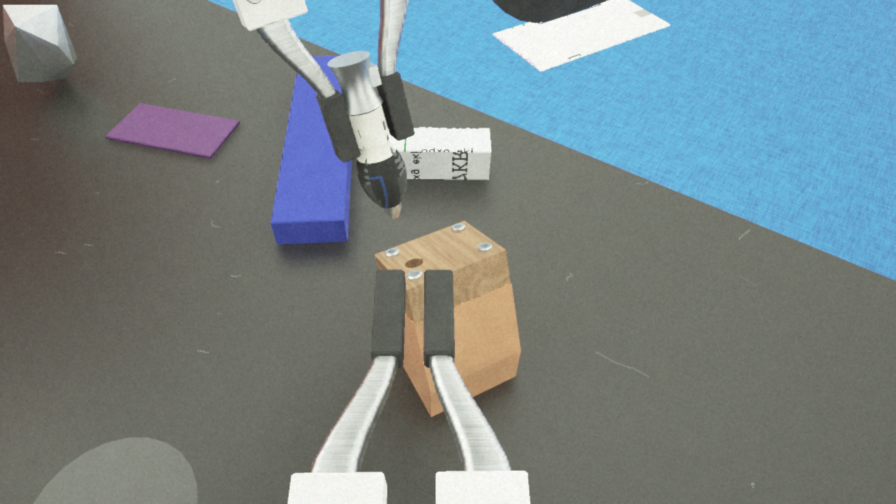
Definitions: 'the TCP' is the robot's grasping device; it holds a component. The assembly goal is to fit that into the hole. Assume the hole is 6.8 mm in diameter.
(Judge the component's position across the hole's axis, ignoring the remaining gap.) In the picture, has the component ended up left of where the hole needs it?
Yes
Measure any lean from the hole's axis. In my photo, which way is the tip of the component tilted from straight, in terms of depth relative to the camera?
Away from the camera
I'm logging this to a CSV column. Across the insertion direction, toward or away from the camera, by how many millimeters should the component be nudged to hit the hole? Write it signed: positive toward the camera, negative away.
4
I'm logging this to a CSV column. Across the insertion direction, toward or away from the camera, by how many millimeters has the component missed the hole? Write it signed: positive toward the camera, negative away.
-4
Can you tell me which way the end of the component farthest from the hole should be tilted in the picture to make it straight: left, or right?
Right
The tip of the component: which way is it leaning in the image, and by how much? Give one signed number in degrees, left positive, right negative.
-3°
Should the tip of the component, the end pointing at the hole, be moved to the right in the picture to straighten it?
No
